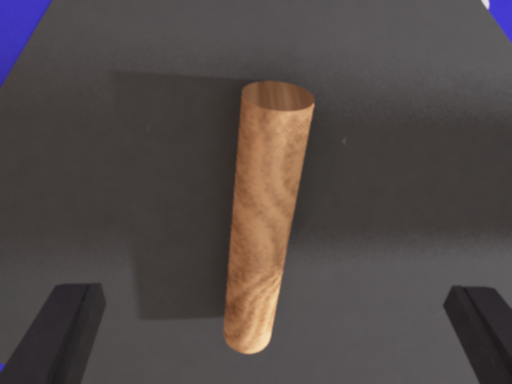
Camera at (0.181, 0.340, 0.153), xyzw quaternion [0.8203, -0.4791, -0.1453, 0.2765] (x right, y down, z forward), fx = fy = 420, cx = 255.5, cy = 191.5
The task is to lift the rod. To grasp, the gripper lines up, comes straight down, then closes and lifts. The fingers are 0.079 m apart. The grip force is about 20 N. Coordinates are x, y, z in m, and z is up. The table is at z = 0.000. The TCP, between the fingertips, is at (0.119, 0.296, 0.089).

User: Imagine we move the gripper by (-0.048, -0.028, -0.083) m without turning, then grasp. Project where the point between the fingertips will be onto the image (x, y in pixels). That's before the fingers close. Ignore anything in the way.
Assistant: (262, 232)

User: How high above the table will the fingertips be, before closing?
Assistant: 0.006 m

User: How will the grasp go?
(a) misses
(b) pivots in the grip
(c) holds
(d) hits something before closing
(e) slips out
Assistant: c
